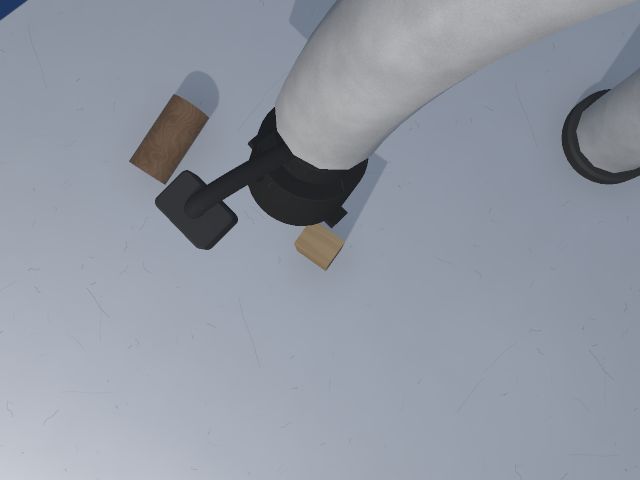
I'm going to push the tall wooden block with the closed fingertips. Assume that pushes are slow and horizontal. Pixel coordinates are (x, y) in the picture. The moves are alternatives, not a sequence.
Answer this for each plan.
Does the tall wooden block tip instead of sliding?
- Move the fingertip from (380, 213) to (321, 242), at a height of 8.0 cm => Yes
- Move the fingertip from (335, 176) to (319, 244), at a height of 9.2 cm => Yes
